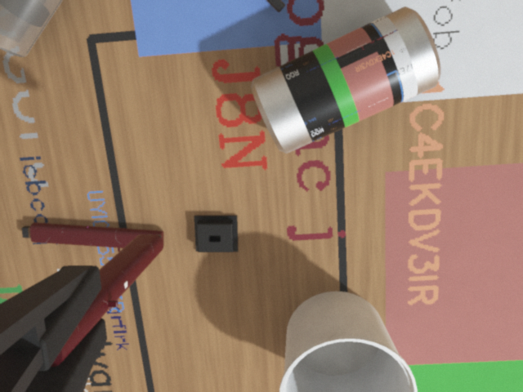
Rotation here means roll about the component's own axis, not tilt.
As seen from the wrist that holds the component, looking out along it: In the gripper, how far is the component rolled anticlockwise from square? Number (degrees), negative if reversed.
0
